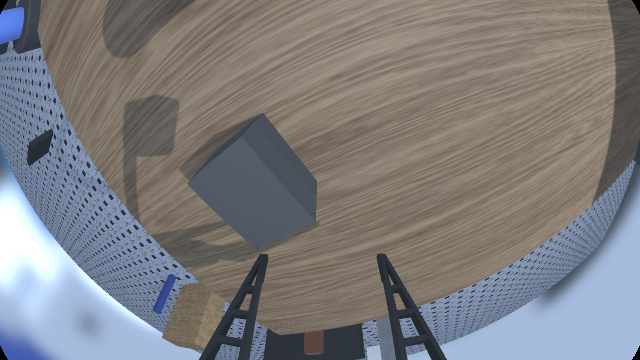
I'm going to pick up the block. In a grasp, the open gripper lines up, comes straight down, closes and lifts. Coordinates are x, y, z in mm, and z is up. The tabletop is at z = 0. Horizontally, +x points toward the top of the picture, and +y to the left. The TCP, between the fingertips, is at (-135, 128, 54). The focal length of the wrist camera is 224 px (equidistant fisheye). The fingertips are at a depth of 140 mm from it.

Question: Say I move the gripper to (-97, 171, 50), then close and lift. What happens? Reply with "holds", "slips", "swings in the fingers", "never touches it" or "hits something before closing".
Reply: never touches it

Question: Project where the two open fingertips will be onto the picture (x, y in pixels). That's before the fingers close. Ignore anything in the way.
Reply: (196, 206) and (311, 209)

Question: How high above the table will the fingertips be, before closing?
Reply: 50 mm

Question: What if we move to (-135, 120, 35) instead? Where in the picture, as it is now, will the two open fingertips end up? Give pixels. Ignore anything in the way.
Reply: (283, 237) and (383, 236)

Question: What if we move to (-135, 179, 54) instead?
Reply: (202, 250) and (300, 256)

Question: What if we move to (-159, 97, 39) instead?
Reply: (316, 262) and (405, 258)
